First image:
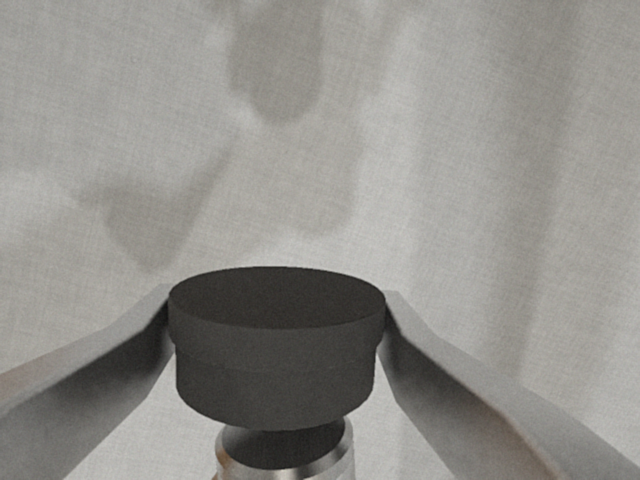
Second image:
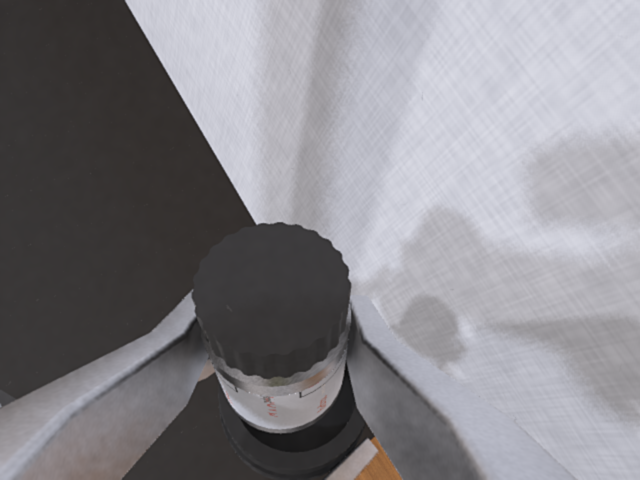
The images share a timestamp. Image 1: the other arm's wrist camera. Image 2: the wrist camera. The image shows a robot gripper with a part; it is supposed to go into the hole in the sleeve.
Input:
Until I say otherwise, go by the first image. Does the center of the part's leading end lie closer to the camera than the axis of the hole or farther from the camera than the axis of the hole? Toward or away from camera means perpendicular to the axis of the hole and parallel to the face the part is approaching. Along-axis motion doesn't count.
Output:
closer
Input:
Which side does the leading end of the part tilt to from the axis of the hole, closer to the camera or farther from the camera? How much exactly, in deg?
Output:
closer, 0.9°
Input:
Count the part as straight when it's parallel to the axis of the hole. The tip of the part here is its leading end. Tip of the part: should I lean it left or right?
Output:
Right.
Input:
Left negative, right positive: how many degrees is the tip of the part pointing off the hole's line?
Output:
-6.1°
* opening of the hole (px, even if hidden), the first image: (277, 374)
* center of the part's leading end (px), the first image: (284, 427)
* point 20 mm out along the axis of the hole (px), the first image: (274, 440)
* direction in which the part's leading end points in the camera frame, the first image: [-0.06, -0.98, -0.19]
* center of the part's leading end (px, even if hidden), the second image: (283, 372)
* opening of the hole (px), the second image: (296, 384)
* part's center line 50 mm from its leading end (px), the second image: (272, 288)
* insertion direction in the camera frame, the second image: [-0.07, 0.55, 0.83]
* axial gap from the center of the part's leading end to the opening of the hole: 13.7 mm
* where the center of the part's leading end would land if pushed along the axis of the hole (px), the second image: (283, 384)
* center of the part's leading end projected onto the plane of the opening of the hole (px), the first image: (285, 380)
